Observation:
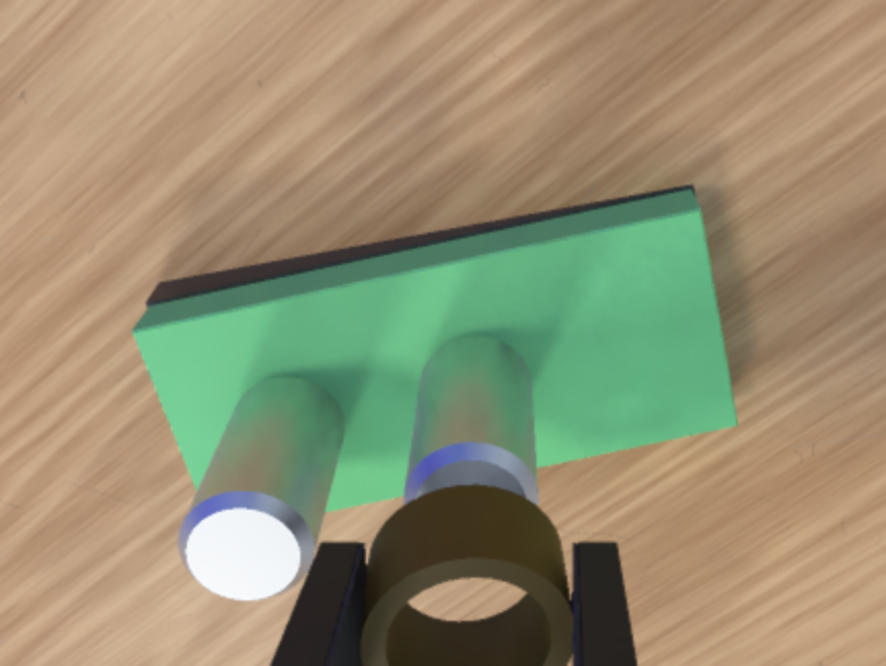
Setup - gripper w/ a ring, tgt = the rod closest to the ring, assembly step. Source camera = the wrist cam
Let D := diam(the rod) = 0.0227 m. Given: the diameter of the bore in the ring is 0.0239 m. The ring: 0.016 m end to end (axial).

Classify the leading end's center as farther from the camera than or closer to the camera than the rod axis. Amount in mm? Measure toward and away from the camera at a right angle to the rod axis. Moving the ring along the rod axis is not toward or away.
Farther, 3 mm
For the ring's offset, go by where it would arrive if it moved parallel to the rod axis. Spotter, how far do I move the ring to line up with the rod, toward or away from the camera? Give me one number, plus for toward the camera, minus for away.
+3 mm
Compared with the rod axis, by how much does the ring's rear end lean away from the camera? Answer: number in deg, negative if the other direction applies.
1.4
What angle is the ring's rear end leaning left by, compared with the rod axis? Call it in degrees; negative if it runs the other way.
-3.5
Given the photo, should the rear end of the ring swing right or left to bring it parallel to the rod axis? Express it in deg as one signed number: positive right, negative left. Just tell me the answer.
-3.5
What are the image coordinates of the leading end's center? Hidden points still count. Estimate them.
(466, 563)
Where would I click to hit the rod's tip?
(470, 507)
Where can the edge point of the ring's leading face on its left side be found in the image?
(367, 565)
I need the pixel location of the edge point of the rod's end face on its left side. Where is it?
(414, 506)
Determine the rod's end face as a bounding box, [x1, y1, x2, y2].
[415, 460, 526, 552]
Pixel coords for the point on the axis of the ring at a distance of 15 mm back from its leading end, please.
(469, 638)
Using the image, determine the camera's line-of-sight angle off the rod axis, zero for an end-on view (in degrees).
38.1 degrees
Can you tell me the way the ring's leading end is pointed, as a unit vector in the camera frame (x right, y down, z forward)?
[-0.11, -0.36, 0.93]
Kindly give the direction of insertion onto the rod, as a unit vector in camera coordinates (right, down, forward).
[-0.05, -0.33, 0.94]
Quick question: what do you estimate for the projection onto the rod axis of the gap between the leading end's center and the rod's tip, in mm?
10 mm
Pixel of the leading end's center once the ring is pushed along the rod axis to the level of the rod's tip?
(468, 522)
